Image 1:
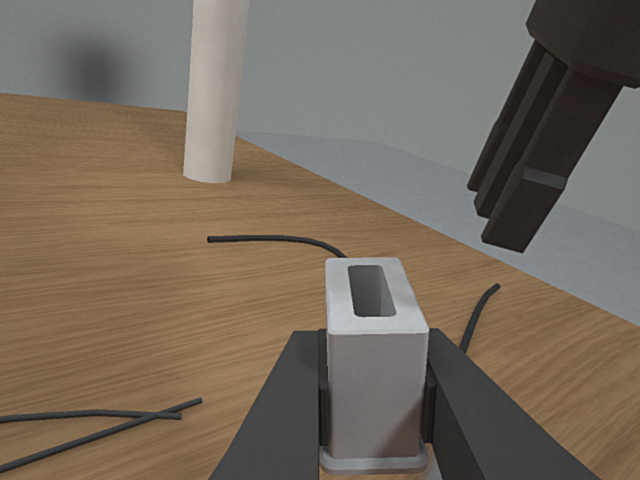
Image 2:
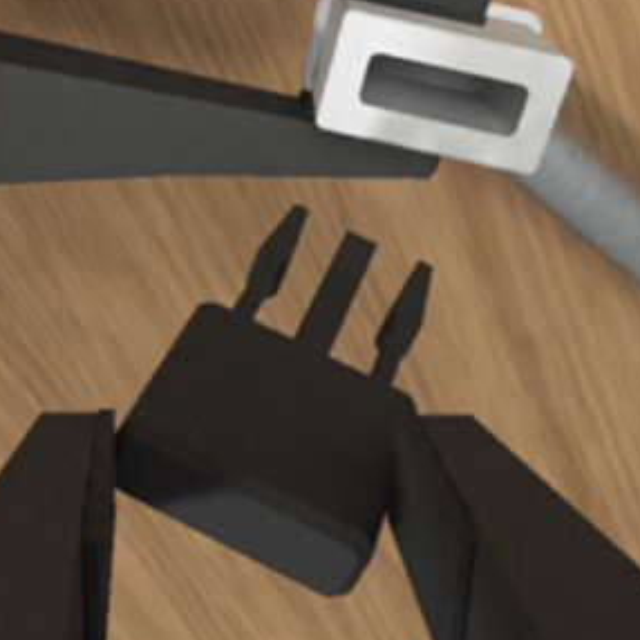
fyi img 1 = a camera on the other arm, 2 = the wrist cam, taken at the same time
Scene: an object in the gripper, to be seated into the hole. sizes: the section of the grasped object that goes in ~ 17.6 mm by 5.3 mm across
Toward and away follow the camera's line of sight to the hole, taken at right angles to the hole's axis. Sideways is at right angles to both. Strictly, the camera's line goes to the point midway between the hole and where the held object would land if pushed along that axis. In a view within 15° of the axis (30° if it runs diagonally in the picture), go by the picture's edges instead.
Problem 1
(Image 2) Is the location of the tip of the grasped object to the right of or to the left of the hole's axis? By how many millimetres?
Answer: 14.4 mm left
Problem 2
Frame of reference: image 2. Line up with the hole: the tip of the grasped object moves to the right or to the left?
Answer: right
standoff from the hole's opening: 14.0 mm
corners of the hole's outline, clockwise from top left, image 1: (346, 265), (381, 264), (398, 316), (354, 317)
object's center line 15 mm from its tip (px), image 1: (547, 109)
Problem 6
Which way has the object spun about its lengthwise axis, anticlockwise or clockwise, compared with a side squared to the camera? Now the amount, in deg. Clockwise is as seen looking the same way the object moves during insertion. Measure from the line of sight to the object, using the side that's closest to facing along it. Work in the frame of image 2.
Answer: 0 degrees
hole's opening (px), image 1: (369, 288)
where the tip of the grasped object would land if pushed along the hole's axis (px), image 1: (480, 307)
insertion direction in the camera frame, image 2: [0.09, -0.38, 0.92]
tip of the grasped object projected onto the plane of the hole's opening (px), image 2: (347, 209)
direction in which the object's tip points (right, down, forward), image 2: [0.37, -0.51, 0.77]
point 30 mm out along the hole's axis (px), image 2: (493, 177)
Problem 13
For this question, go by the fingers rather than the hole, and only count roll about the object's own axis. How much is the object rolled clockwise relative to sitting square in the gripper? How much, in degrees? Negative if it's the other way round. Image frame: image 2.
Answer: 15
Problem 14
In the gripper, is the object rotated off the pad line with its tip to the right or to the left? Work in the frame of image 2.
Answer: right
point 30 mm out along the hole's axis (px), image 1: (375, 88)
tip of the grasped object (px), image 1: (492, 215)
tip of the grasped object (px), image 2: (354, 253)
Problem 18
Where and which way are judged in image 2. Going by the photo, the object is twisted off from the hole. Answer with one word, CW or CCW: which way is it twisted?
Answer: CW
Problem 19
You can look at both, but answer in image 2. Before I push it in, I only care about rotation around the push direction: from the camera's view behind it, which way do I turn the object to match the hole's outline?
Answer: Counterclockwise
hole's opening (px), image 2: (443, 95)
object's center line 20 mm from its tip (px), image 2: (301, 366)
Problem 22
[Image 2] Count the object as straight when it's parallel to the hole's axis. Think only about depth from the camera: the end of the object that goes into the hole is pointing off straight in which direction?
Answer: Toward the camera
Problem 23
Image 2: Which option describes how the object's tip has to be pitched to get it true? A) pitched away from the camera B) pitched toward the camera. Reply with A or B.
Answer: A
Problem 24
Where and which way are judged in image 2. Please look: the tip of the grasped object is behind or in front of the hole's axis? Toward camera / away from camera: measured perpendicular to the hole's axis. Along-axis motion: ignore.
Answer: behind
